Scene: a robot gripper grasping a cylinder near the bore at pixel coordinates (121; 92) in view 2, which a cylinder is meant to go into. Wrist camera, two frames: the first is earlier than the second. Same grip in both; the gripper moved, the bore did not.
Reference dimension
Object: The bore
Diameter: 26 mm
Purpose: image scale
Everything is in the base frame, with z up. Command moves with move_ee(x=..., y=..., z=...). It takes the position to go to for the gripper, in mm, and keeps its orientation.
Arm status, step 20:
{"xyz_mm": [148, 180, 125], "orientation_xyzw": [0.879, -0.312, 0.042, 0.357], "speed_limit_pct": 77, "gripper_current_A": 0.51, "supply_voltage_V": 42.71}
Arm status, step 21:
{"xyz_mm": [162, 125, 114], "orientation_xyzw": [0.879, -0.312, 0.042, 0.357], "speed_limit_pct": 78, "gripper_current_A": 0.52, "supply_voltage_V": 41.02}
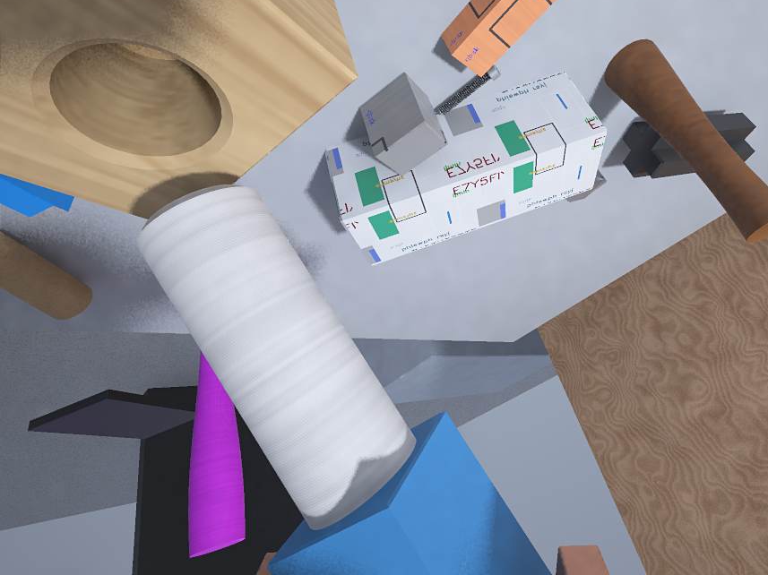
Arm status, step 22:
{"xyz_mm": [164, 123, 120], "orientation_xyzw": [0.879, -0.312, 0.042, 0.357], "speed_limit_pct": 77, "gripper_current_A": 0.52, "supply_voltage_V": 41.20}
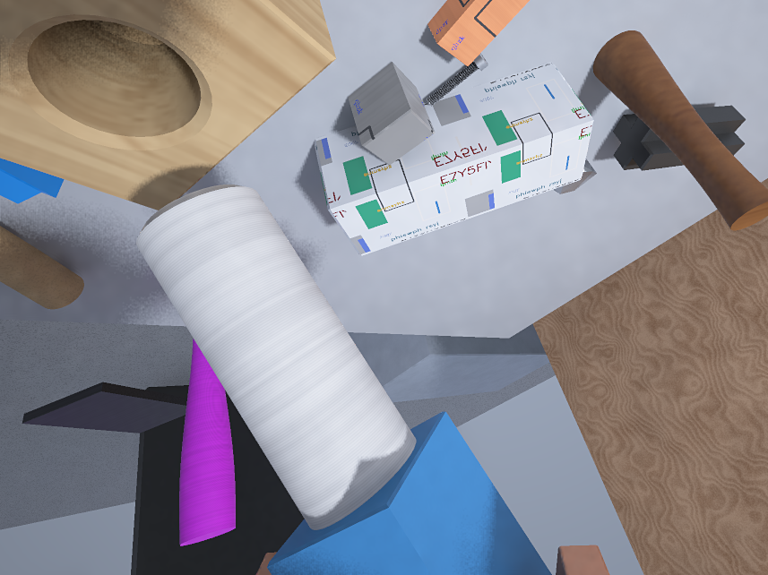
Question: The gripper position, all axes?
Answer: [164, 123, 120]
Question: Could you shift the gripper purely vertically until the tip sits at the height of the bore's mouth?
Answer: move_ee(x=164, y=123, z=106)
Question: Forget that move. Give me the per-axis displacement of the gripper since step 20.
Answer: [16, -57, -5]
